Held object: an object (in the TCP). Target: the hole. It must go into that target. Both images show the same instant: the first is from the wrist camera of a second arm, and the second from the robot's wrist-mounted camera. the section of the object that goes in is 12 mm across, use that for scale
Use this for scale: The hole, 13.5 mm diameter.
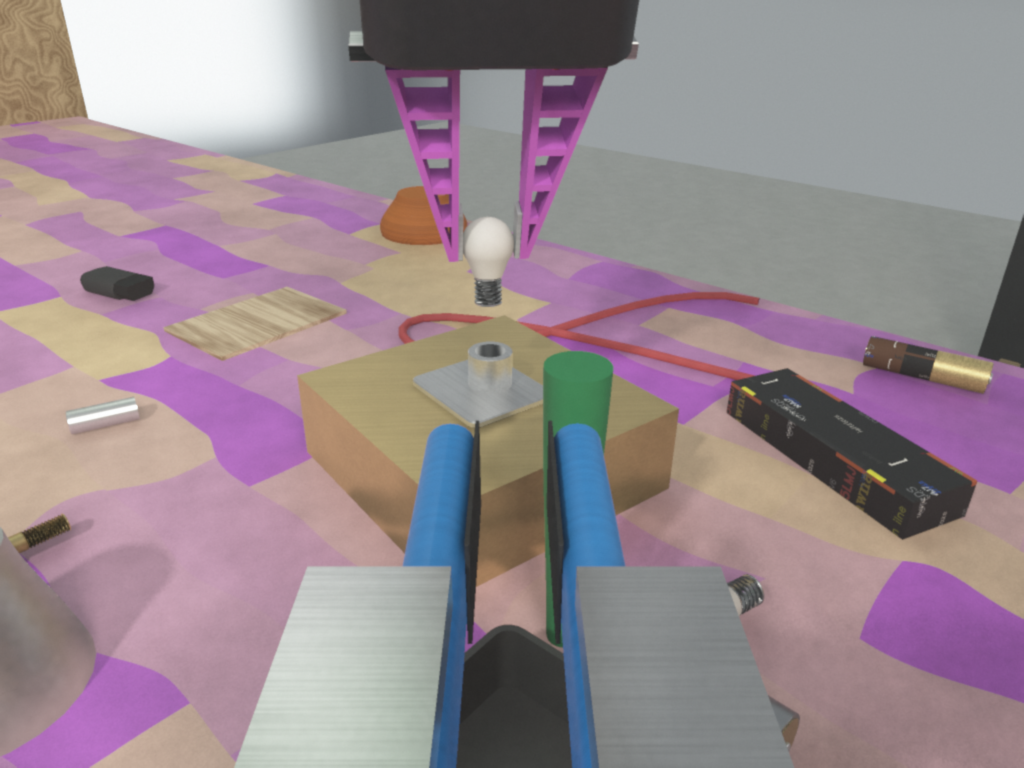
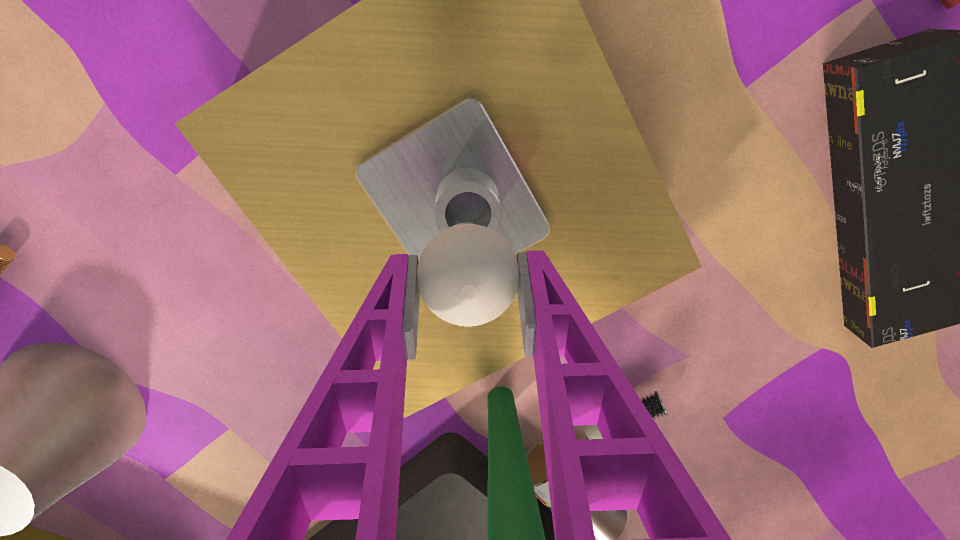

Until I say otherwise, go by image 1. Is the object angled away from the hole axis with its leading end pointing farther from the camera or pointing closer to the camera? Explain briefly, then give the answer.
If it were straight, the object would be seen about 68° from end-on
It's seen about 73° from end-on
Its tail end leans 73 - 68 = 5° farther from the camera, so its leading end points closer to the camera
Answer: closer
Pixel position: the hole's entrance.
[490, 350]
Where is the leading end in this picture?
[488, 303]
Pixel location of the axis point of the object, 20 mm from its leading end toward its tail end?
[487, 257]
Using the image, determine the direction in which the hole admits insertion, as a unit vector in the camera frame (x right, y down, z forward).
[-0.01, 0.88, 0.47]
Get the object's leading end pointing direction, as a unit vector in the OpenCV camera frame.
[0.00, 0.93, 0.38]
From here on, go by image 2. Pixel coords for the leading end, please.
[466, 243]
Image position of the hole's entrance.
[468, 214]
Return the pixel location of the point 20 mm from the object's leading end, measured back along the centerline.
[467, 267]
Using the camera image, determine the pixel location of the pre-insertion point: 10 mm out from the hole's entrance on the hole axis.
[468, 225]
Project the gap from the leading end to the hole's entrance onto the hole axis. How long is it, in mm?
22.5 mm
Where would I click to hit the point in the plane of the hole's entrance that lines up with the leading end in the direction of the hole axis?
[465, 216]
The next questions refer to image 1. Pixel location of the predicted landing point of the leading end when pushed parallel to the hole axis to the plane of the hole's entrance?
[488, 351]
